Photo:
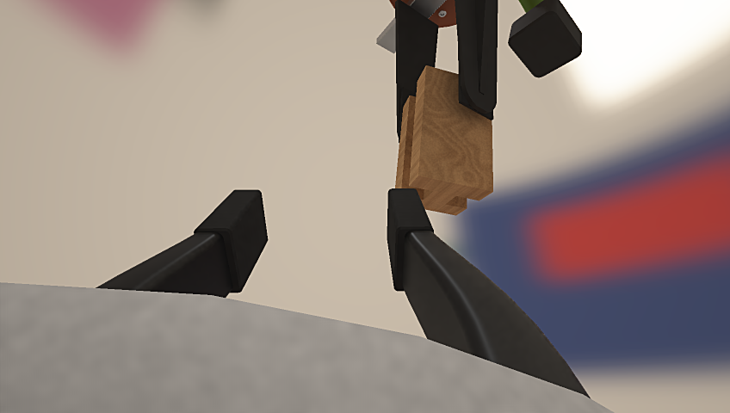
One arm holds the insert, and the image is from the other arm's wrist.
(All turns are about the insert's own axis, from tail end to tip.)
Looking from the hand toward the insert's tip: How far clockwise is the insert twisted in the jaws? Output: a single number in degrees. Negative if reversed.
19
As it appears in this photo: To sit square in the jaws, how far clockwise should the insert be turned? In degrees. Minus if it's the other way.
19
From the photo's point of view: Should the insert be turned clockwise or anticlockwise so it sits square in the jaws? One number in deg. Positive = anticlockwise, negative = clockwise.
-19
